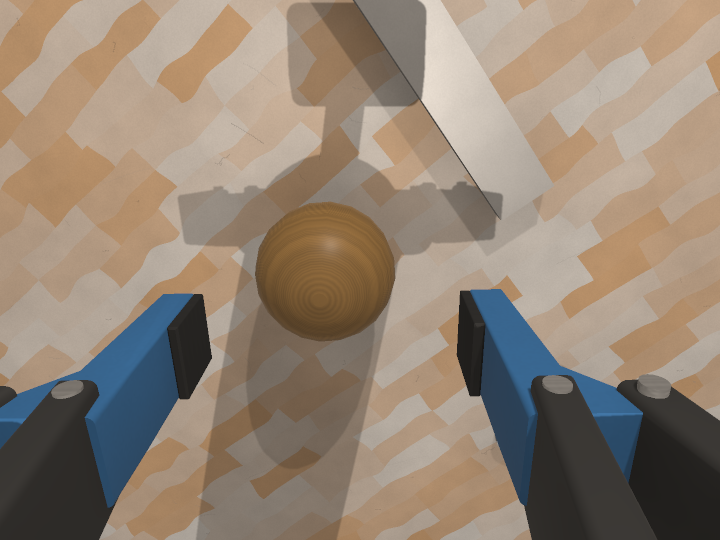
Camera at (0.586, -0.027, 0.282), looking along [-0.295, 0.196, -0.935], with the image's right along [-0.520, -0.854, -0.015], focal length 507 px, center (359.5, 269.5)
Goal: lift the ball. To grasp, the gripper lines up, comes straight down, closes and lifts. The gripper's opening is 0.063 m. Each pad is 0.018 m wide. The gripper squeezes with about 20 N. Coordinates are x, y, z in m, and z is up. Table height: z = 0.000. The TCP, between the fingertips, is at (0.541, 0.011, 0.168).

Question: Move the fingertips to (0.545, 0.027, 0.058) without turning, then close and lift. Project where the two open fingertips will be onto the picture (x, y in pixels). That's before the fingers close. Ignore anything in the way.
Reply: (244, 225) and (382, 223)

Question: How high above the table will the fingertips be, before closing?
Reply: 0.058 m

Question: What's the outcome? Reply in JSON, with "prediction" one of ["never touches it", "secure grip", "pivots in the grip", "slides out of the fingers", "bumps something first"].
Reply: {"prediction": "slides out of the fingers"}
